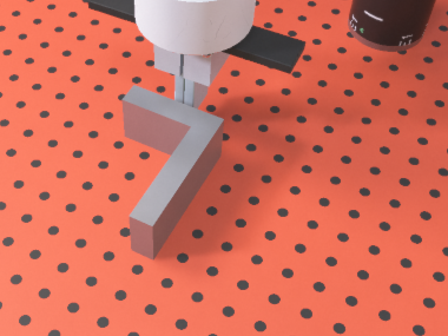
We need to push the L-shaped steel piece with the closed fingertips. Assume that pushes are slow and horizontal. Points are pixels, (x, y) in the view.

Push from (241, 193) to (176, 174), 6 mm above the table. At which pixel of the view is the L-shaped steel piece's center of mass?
(172, 162)

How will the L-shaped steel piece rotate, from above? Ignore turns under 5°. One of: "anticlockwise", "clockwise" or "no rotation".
no rotation
